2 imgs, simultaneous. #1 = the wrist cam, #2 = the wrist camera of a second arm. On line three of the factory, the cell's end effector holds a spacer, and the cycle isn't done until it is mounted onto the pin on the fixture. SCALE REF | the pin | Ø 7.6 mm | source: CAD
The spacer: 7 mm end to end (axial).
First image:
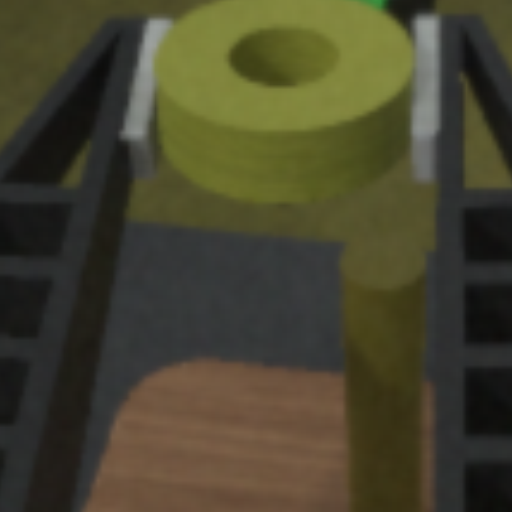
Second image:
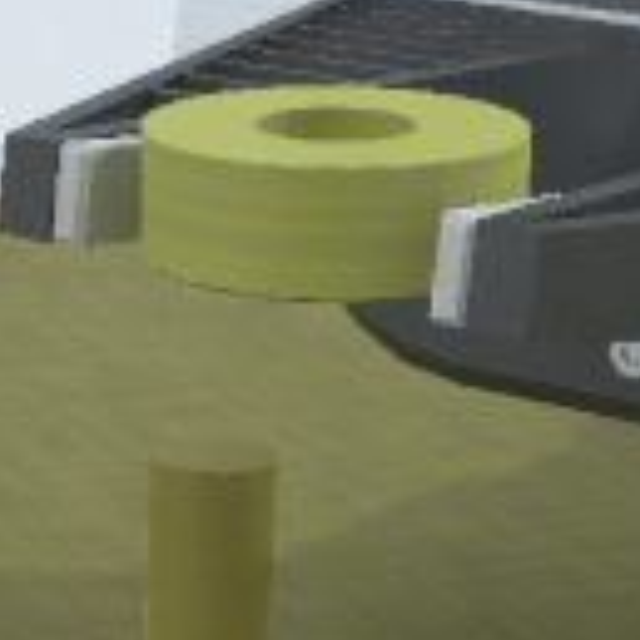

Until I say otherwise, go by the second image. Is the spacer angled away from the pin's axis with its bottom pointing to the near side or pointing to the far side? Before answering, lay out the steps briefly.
If it were straight, the spacer would be seen about 78° from end-on
It's seen about 75° from end-on
Its top leans 78 - 75 = 3° to the near side, so its bottom points to the far side
=> far side

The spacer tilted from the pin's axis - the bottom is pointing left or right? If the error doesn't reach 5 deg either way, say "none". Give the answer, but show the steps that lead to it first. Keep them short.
Bottom at [333, 252]
10 mm back along its center line: [336, 76]
If it were straight, that would be at [341, 75]
The difference has a component of 5.2 px left
At about 18.1 px/mm, that's 5.2 / 18.1 = 0.3 mm
Its top leans asin(0.3 / 10) = 2° that way, so its bottom points right
=> none

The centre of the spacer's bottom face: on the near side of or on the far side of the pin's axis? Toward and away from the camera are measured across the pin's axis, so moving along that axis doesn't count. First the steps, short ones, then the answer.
The second image: bottom at [333, 252], pin at [214, 454]
The first image: bottom at [286, 128], pin at [383, 260]
Let g be the gap along the axis, d the offset away from the second image's camera, and s the offset to the right in the second image
s ≈ 6.4 mm
In the second image it looks 11.5 mm out along the axis: 0.96 g + 0.28 d - 0.01 s = 11.5
In the first image it looks 11.1 mm out along the axis: 0.73 g - 0.61 d - 0.31 s = 11.1
Solving: g = 13.6 mm, d = -5.2 mm
=> near side
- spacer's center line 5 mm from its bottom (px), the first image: [284, 79]
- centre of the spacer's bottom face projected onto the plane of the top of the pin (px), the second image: [323, 484]
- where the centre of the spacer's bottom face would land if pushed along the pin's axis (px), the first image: [292, 246]

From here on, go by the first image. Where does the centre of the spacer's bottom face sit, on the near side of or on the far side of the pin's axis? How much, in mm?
far side, 2.1 mm

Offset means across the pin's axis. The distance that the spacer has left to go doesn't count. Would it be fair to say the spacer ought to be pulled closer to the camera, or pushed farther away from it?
pulled

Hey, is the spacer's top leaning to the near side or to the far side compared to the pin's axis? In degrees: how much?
far side, 3 deg

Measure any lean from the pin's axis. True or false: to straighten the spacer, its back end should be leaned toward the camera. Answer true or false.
true
